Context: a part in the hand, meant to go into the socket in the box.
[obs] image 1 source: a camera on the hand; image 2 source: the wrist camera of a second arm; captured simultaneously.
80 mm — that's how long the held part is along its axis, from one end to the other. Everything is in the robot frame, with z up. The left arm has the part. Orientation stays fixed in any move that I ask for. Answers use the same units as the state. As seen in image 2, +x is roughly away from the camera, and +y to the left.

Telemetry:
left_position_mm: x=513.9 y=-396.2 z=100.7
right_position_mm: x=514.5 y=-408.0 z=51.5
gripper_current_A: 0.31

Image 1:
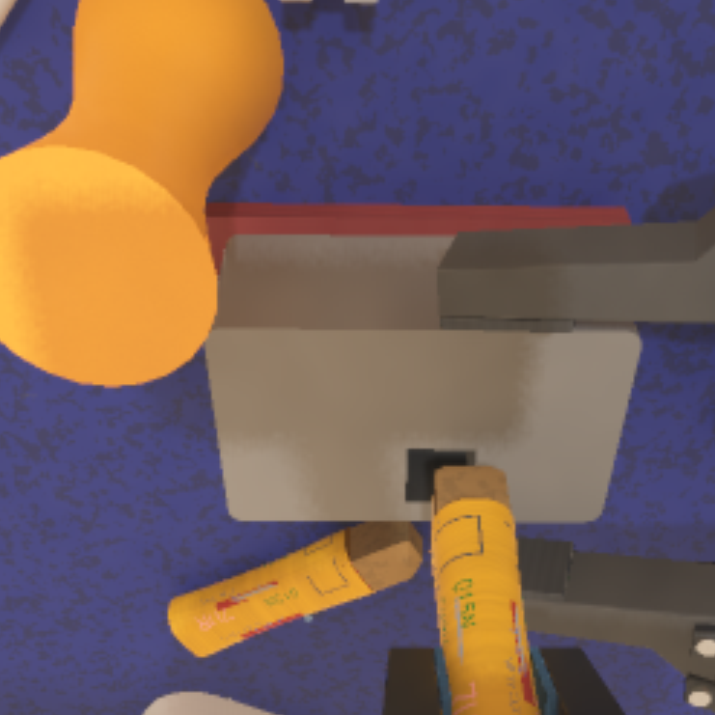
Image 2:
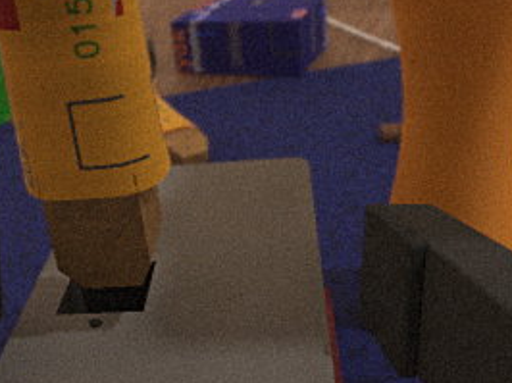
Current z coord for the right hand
51.5 mm
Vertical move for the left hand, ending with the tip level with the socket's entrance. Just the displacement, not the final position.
x=0.0 y=0.0 z=-6.4
